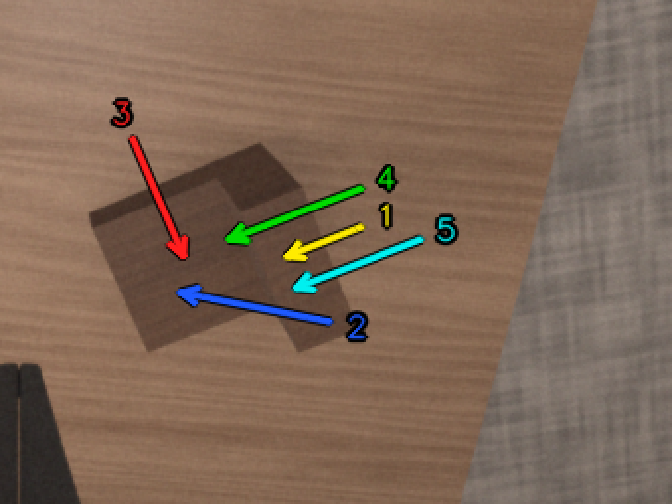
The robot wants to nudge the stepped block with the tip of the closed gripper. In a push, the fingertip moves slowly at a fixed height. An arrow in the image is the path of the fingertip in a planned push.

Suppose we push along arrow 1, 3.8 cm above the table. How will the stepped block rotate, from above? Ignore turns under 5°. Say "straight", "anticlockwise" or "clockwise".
straight
